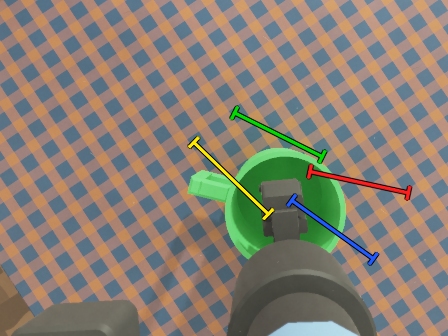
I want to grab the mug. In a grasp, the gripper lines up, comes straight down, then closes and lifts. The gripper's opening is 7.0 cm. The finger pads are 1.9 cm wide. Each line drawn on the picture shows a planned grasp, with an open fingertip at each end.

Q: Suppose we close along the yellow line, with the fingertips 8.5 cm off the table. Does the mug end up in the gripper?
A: Yes.
